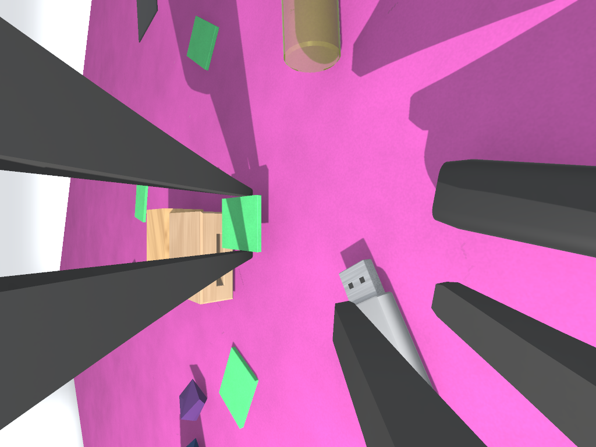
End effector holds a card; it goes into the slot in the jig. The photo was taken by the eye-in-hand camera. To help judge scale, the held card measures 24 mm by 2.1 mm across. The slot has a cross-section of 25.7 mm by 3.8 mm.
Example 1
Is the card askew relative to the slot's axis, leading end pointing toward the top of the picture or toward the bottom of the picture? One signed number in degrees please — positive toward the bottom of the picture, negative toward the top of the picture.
0
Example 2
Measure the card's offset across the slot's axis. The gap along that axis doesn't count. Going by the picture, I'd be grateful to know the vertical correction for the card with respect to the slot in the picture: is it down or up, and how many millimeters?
Down, 17.9 mm
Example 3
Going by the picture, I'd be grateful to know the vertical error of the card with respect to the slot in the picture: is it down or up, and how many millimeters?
Up, 17.9 mm
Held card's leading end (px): (223, 223)
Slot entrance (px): (220, 259)
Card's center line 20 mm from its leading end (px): (244, 223)
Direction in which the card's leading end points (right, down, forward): [-0.64, 0.00, 0.77]
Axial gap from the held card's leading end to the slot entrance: 3.3 mm
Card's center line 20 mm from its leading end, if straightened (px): (245, 223)
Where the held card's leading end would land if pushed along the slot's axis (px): (220, 223)
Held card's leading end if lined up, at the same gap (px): (223, 260)
